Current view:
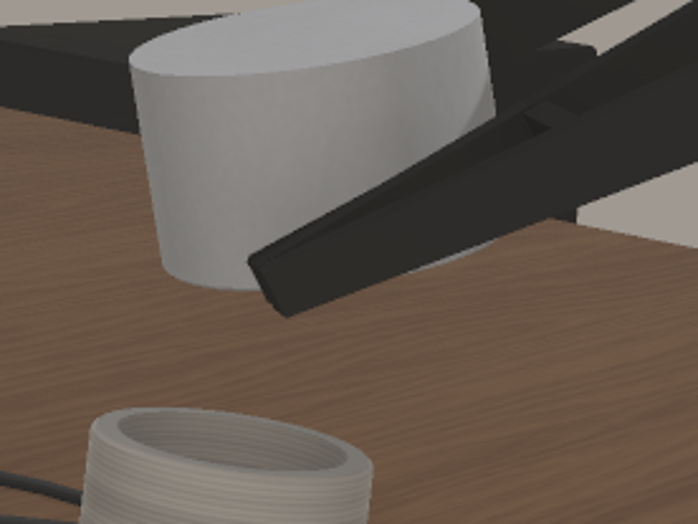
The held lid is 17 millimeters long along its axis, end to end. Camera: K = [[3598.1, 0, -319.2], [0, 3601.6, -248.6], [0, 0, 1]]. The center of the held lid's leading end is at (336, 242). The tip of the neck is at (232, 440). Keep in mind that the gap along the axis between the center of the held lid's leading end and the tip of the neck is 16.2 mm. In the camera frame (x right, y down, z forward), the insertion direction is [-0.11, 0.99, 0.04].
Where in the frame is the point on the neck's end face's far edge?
(236, 413)
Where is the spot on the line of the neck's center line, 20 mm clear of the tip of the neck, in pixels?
(261, 189)
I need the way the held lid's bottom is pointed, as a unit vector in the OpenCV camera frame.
[0.17, 0.98, 0.08]
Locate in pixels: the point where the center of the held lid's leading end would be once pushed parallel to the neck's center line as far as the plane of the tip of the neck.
(311, 445)
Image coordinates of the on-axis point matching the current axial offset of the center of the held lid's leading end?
(256, 236)
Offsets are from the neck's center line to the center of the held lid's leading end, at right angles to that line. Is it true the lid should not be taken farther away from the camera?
Yes
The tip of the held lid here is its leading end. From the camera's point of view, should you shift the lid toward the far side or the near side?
The near side
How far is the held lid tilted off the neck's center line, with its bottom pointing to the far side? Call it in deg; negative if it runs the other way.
6
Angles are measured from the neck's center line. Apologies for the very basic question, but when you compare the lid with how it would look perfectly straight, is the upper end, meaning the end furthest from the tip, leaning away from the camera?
No
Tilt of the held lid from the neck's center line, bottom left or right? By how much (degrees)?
15° right
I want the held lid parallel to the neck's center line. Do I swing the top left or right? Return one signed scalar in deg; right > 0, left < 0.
15
